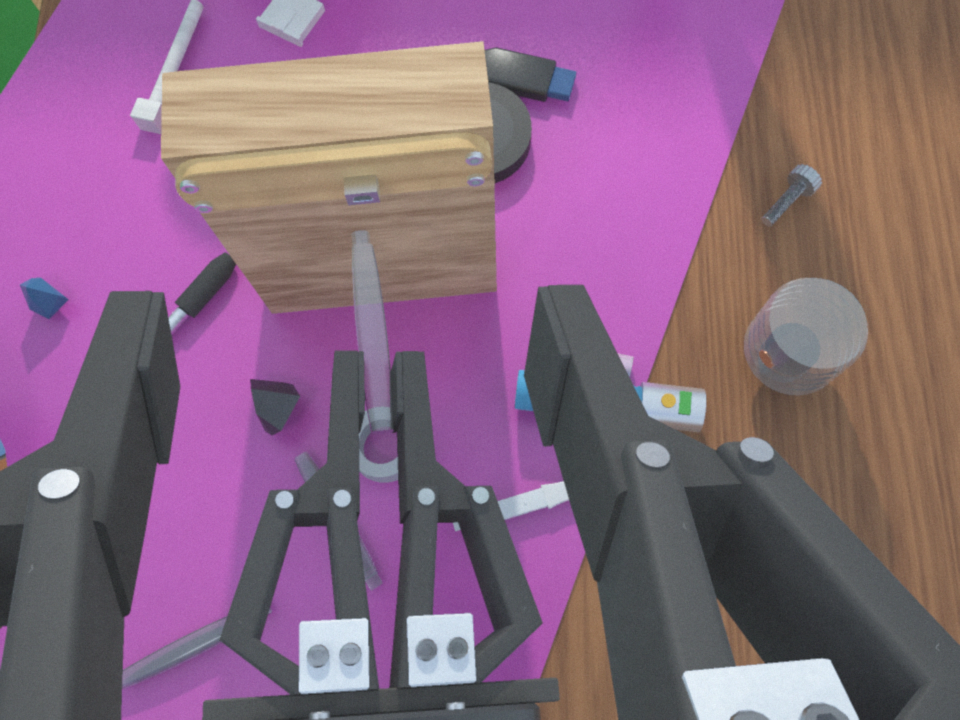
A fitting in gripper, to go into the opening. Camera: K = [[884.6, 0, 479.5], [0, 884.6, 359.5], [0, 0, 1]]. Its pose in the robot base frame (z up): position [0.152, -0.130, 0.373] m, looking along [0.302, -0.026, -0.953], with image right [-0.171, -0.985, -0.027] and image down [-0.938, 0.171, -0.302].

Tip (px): x=360, y=232
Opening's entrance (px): x=362, y=198
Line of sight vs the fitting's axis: 66°
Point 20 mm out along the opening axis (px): x=366, y=255
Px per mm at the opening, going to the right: 3.2
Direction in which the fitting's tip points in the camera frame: [-0.13, -0.96, 0.25]
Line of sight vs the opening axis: 62°
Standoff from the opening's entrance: 12.2 mm
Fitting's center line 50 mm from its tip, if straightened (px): x=369, y=384
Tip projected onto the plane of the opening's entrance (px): x=358, y=197

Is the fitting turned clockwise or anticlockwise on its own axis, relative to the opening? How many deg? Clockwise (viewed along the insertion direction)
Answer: Clockwise, 13°

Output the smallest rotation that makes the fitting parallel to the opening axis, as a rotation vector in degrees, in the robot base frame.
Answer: [0, 3, -2]

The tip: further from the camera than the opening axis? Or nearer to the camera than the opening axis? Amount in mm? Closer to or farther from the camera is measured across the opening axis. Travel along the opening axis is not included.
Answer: Nearer, 0.9 mm

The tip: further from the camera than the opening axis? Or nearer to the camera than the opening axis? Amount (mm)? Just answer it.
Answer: Nearer, 0.9 mm

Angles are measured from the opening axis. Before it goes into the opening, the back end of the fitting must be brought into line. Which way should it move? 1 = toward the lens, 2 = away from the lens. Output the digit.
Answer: 1

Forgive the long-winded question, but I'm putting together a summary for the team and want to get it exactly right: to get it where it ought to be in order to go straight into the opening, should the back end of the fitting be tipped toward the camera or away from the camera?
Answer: Toward

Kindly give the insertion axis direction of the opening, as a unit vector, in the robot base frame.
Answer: [1.00, -0.08, 0.00]

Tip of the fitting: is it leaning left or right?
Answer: Left.

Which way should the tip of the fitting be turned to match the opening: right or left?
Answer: Right
